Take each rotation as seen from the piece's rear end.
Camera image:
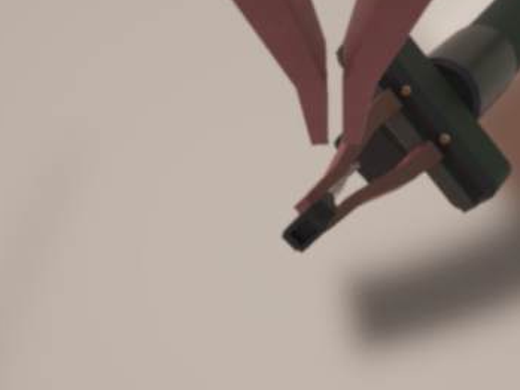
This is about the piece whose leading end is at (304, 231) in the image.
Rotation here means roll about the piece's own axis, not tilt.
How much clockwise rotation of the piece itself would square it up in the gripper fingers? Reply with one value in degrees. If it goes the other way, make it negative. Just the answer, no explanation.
-4
